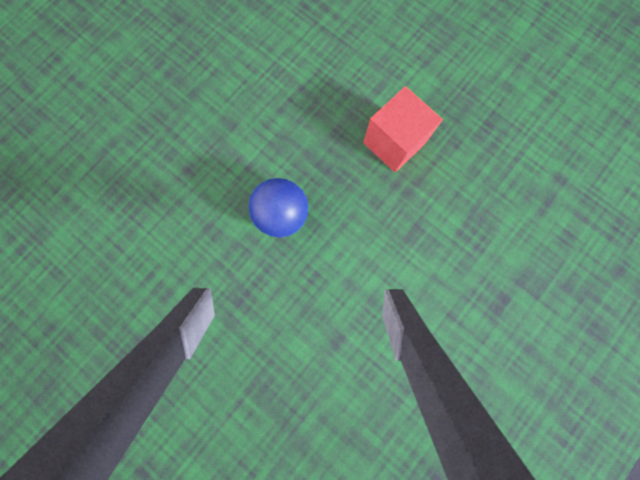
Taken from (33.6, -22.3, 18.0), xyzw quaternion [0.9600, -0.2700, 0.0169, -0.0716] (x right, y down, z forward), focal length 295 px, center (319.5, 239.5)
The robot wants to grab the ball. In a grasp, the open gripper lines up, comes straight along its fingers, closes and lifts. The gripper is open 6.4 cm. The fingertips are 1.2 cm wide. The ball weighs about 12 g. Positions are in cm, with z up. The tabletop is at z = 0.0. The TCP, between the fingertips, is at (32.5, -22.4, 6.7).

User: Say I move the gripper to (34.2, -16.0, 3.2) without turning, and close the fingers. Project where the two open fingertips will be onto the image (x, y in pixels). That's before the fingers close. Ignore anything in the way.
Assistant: (207, 173) and (328, 174)

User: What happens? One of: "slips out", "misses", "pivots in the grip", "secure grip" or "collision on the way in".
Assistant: slips out

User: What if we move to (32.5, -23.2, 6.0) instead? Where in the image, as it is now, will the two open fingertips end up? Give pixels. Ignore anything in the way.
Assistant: (229, 317) and (390, 319)

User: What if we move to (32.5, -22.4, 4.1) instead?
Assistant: (233, 298) and (371, 299)
